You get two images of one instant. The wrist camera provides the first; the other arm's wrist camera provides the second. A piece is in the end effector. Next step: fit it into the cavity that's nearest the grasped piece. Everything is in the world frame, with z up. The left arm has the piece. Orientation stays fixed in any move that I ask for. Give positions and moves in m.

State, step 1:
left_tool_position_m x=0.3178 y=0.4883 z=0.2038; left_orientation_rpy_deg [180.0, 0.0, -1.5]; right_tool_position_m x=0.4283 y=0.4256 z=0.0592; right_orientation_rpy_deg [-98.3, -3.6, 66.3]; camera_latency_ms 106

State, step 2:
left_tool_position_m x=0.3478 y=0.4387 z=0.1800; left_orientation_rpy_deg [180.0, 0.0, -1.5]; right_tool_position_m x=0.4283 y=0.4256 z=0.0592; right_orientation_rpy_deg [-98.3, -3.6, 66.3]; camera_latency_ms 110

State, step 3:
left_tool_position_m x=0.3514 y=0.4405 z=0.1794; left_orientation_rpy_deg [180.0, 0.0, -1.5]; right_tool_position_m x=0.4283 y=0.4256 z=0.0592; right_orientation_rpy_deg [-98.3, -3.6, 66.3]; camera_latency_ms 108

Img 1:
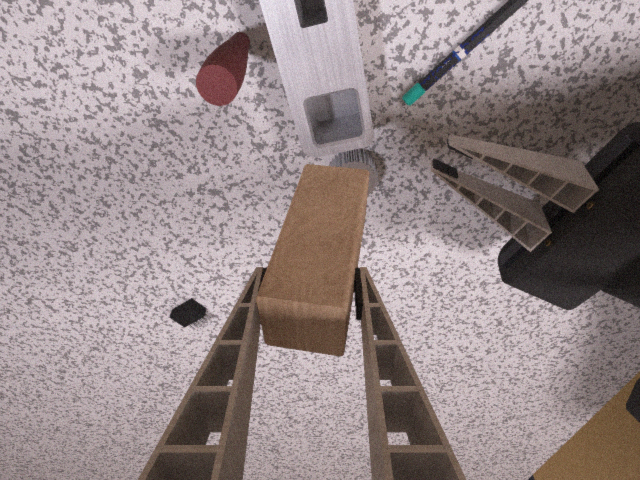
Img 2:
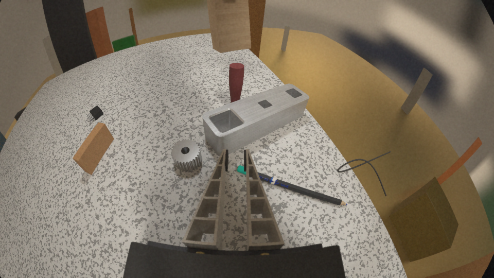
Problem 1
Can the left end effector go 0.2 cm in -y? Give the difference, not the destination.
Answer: x=0.0000 y=-0.0020 z=0.0000
